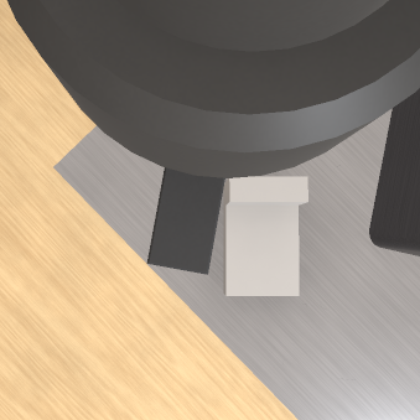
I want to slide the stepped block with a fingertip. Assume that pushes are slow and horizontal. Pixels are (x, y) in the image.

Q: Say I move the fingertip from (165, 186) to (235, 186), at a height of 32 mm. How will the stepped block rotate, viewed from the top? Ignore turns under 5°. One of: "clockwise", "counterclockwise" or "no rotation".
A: clockwise
